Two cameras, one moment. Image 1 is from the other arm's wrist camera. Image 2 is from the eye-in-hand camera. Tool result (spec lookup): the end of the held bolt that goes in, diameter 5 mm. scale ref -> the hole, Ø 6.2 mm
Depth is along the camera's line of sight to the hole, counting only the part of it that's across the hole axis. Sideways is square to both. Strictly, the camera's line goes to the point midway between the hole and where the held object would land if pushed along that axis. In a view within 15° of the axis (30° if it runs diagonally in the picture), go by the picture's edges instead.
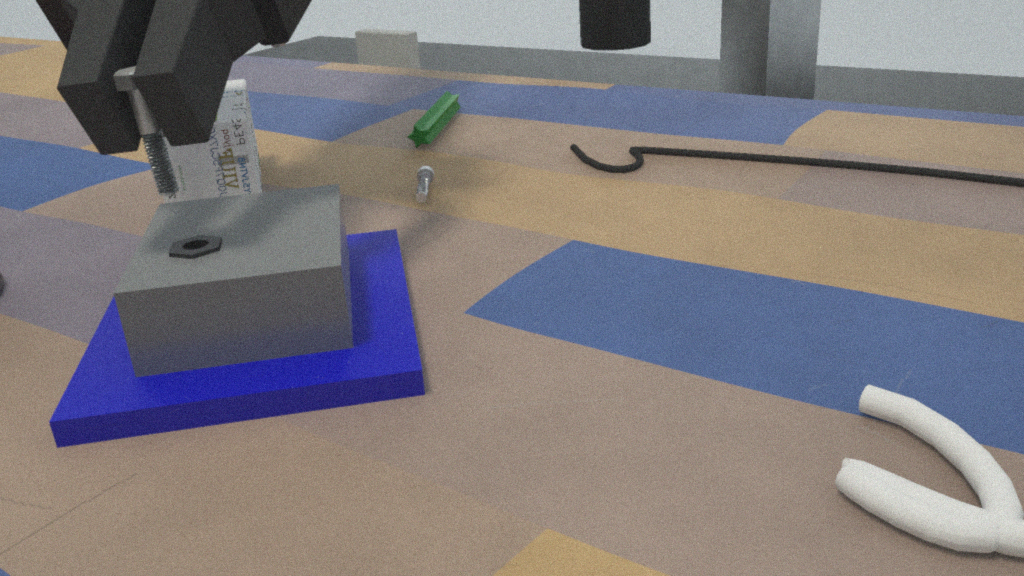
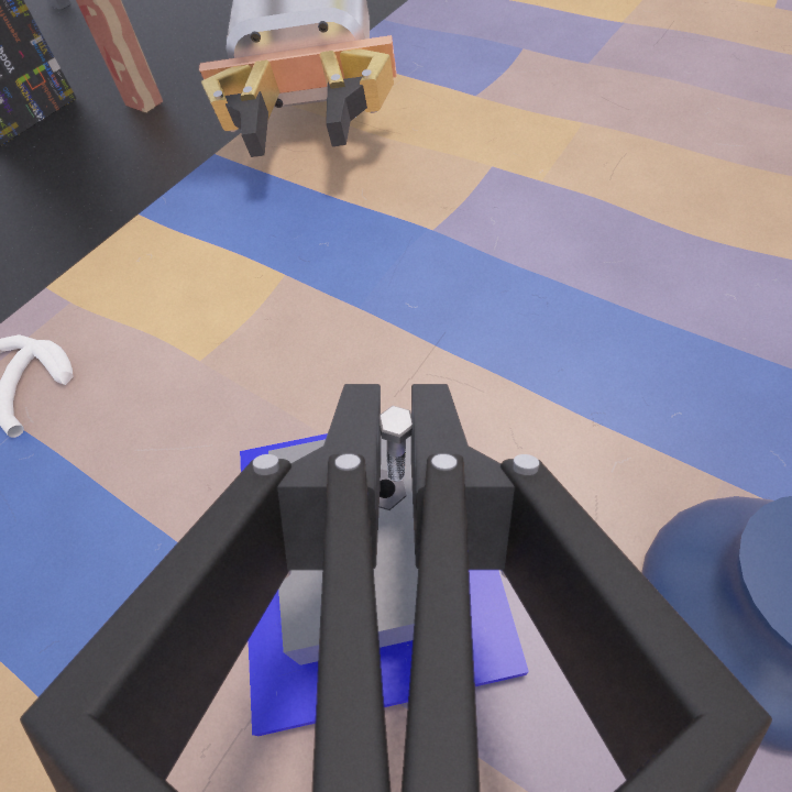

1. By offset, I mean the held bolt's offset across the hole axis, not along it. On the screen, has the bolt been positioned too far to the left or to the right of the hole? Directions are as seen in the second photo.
It has been positioned too far to the right.
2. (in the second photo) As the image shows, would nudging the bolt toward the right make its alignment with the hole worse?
Yes
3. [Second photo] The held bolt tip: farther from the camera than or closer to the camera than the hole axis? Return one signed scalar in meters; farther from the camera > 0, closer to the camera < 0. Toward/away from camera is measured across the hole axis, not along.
-0.002
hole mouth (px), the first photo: (195, 244)
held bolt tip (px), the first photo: (169, 192)
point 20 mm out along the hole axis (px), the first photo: (177, 164)
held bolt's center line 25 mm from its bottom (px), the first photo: (137, 86)
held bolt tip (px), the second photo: (396, 474)
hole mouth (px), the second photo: (385, 488)
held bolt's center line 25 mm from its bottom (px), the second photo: (396, 428)
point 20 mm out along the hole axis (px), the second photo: (379, 457)
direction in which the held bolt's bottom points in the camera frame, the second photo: [0.00, 0.56, 0.83]
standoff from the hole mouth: 0.013 m
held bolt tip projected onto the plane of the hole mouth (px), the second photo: (399, 493)
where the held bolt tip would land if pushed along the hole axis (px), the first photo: (180, 243)
